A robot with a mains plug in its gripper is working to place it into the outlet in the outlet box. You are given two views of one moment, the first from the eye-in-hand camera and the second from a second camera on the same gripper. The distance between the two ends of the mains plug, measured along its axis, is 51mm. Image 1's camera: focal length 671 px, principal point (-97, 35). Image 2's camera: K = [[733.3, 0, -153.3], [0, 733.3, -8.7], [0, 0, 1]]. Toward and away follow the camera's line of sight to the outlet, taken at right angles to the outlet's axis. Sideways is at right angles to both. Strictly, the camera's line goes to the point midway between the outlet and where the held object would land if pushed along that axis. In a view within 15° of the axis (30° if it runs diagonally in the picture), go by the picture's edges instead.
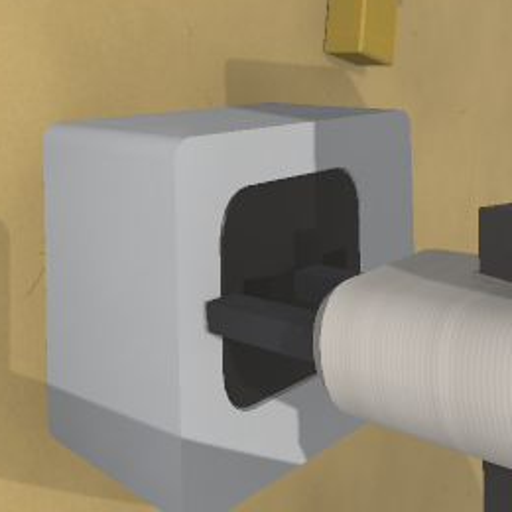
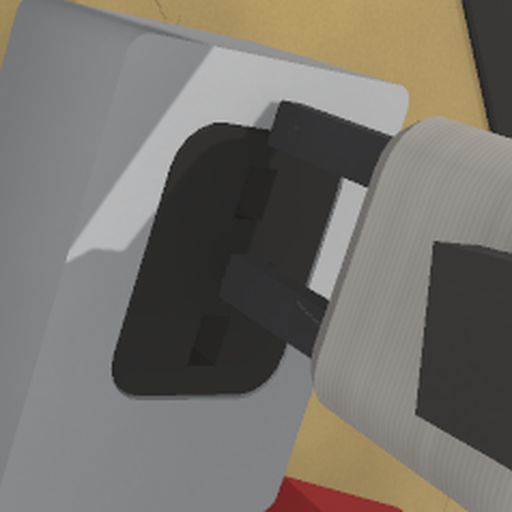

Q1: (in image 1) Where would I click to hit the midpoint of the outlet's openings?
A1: (298, 280)
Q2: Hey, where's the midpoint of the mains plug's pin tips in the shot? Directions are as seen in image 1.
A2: (263, 295)
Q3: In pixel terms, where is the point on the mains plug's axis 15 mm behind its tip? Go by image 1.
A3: (377, 320)
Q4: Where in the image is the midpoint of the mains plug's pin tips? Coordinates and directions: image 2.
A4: (256, 198)
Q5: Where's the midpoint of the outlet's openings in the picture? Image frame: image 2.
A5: (232, 268)
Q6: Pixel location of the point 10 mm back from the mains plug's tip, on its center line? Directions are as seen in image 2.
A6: (328, 235)
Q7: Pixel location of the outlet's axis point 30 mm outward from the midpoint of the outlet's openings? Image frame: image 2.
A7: (473, 428)
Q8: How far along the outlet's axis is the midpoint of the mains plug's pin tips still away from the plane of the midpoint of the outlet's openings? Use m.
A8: 0.000 m
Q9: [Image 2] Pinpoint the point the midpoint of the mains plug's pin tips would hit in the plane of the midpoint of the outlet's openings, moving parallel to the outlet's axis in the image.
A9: (254, 197)
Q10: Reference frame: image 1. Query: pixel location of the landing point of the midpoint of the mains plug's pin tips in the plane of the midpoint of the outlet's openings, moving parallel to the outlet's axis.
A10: (260, 294)
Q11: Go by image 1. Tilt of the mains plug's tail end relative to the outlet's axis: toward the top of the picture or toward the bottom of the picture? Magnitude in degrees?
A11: 4.6 degrees up
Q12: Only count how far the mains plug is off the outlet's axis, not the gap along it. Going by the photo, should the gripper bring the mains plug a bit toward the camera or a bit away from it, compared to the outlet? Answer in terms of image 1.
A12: A bit away from the camera, 10 mm.
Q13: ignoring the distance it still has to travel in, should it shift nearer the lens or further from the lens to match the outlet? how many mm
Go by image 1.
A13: further from the lens, 10 mm
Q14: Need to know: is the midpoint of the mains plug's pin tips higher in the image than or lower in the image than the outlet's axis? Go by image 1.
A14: Lower
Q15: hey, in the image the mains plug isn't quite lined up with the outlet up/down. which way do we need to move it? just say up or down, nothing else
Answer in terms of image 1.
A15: up
